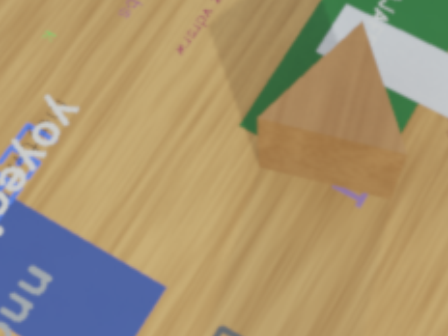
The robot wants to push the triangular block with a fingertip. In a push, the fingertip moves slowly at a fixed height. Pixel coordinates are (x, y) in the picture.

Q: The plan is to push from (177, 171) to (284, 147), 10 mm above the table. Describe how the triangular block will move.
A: It slides along with almost no turn.
